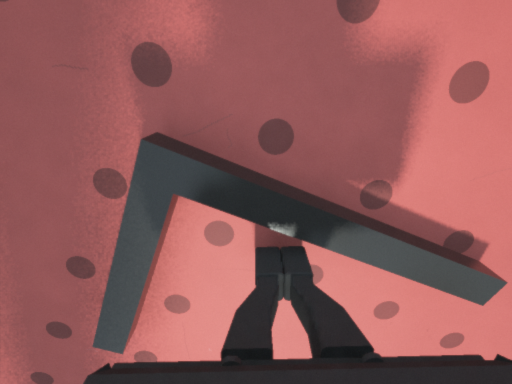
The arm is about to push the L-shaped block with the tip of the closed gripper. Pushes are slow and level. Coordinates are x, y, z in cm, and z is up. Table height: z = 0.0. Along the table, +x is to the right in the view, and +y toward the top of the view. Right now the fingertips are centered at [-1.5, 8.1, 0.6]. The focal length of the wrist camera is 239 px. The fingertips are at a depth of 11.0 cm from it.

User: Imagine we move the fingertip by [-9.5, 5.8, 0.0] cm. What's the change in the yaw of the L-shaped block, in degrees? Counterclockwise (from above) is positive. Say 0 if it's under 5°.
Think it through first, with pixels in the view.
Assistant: The push goes from [279, 259] to [23, 129].
In the view, it goes mostly left.
The center of mass is at [255, 244].
The push's line passes through the center of mass.
Pushing left, through the center of mass, slides it with almost no turn.
Answer: 0
